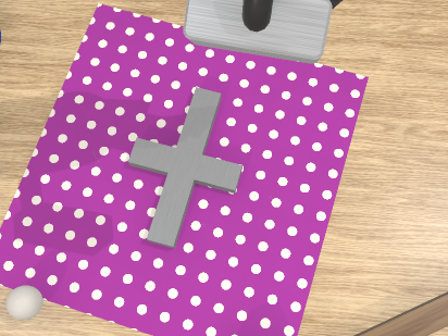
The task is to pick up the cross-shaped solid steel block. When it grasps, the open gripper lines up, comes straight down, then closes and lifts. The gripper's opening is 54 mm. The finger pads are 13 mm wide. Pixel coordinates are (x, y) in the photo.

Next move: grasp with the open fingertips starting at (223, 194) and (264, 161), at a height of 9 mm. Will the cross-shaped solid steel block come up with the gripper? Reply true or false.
false
